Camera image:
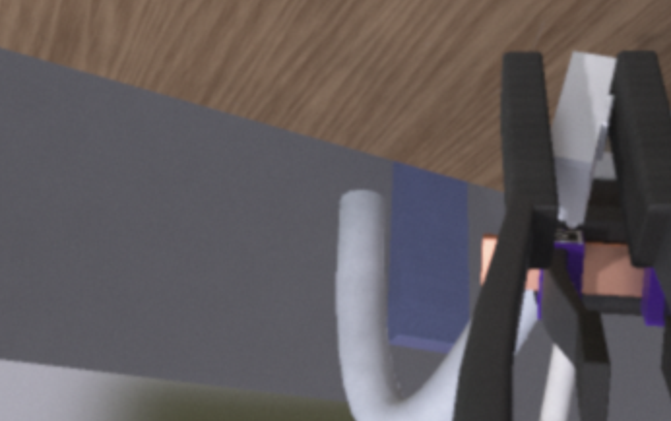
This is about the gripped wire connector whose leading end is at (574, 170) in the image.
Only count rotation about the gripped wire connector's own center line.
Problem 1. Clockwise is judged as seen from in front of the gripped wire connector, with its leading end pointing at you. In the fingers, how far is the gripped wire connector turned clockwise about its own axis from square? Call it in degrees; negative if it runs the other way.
-17
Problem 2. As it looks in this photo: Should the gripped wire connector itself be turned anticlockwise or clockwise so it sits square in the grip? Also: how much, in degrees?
anticlockwise, 17°
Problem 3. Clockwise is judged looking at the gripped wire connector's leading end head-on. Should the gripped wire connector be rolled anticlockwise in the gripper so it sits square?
no
